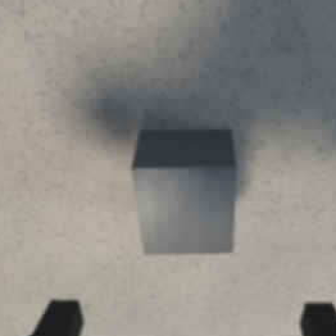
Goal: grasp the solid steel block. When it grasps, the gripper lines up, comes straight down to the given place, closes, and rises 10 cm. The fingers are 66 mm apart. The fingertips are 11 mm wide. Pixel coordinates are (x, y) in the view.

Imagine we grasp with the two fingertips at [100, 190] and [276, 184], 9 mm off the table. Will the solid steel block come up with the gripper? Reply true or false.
true
